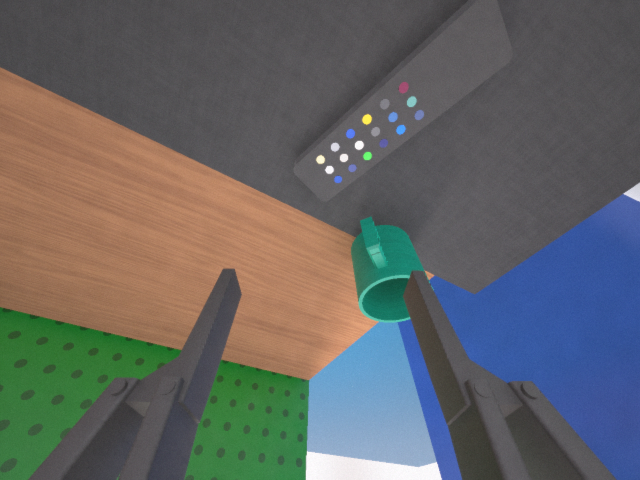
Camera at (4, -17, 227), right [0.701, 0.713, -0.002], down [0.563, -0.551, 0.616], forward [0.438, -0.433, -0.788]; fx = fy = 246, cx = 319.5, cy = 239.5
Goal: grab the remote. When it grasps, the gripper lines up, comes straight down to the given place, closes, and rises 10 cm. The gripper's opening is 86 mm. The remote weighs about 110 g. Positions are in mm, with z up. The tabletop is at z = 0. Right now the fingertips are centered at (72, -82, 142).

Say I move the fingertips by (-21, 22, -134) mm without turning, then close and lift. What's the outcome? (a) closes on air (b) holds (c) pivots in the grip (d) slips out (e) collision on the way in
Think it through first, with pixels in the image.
Open fingertips: (273, 142) and (372, 143)
Their height above the table: 8 mm
Way in: a finger hits the remote at (383, 135).
Answer: e
